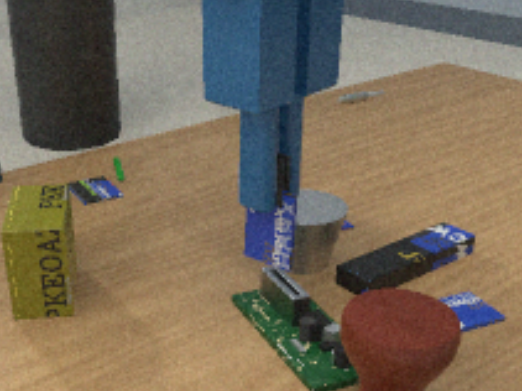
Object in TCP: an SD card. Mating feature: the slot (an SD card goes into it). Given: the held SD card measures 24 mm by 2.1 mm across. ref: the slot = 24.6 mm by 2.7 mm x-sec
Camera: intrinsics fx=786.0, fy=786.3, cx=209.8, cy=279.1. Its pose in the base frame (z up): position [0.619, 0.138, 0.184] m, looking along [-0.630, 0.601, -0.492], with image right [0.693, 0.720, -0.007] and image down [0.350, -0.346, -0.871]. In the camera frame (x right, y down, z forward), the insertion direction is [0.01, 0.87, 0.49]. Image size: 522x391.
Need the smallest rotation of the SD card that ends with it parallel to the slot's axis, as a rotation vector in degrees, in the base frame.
[5, 3, 0]
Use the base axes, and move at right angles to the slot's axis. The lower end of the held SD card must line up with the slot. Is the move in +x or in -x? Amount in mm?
+x, 2.8 mm
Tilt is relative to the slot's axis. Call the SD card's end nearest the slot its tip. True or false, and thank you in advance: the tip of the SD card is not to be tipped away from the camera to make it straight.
False
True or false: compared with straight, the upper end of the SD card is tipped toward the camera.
False
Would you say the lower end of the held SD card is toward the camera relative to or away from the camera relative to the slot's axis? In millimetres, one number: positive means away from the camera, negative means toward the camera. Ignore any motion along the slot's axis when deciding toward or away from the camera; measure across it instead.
-4.7
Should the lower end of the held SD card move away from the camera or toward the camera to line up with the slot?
away
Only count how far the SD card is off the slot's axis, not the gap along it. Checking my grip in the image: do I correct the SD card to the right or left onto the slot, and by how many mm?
Right, 7.7 mm
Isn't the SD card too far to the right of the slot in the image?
No
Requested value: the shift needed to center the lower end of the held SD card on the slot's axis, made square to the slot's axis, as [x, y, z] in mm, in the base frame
[2.8, 8.6, 0.0]
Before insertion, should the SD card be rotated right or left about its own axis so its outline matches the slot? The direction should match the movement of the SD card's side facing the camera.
left
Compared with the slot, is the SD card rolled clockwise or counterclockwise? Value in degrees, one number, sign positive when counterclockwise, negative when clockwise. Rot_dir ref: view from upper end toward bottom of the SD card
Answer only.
+24
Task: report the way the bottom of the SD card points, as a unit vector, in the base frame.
[0.05, -0.09, -0.99]
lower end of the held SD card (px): [267, 262]
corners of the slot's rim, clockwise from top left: [269, 268], [274, 267], [302, 293], [296, 295]
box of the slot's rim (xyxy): [269, 267, 302, 295]
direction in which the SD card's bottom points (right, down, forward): [-0.03, 0.92, 0.40]
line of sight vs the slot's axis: 61°
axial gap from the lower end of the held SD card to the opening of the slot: 11.0 mm
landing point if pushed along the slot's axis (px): [266, 285]
